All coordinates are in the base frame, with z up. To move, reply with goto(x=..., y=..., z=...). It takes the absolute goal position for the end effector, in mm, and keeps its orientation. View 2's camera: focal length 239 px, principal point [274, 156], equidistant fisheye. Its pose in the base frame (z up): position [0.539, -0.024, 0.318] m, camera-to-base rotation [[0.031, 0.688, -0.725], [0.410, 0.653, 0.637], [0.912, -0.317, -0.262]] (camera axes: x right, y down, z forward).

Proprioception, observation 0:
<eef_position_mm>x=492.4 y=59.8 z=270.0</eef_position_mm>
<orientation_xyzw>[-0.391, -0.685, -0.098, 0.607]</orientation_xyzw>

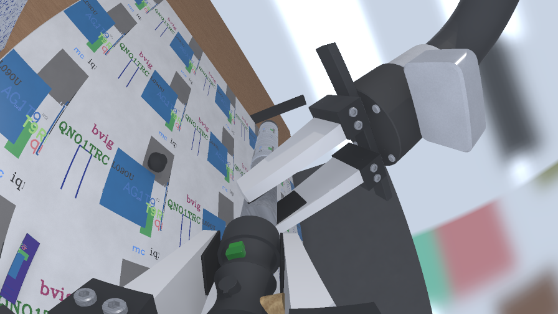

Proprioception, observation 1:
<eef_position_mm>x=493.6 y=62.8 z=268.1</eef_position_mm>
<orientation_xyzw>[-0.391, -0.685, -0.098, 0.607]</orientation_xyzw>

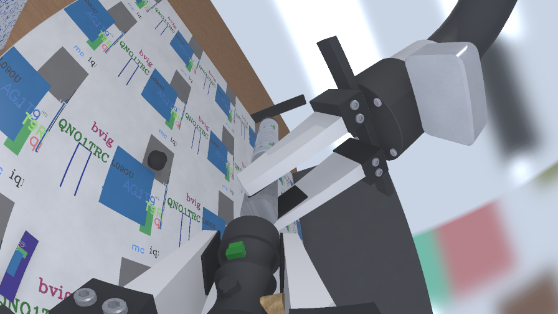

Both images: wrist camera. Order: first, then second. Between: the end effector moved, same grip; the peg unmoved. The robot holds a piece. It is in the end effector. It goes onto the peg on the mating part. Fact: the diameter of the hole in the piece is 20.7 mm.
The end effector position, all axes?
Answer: x=493.6 y=62.8 z=268.1
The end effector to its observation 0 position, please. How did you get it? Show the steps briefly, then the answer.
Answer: Now at x=493.6 y=62.8 z=268.1
Move by x=-1.2 y=-3.0 z=1.9
x: 493.6 - 1.2 = 492.4
y: 62.8 - 3.0 = 59.8
z: 268.1 + 1.9 = 270.0
So: goto(x=492.4, y=59.8, z=270.0)
